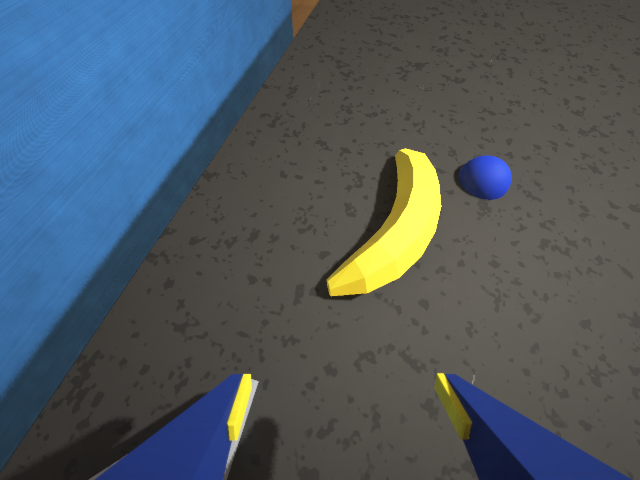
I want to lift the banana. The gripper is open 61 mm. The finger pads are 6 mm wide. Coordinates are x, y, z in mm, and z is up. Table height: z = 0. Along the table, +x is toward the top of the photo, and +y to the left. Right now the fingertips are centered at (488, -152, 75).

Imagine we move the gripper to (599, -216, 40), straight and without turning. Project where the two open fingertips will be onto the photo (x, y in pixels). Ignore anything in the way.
(384, 187) and (480, 188)

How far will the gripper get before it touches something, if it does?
All the way
